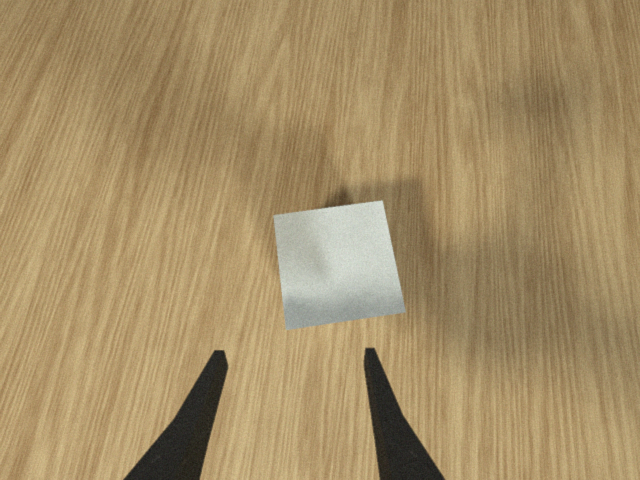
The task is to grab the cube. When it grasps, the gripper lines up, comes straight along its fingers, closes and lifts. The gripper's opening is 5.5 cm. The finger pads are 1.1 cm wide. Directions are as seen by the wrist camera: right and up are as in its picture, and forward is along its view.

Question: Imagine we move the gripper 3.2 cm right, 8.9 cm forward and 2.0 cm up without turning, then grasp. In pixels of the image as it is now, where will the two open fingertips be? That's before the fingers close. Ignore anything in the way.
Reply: (312, 277) and (390, 276)

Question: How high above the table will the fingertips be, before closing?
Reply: 1.0 cm

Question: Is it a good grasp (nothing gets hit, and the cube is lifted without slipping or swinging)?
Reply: No
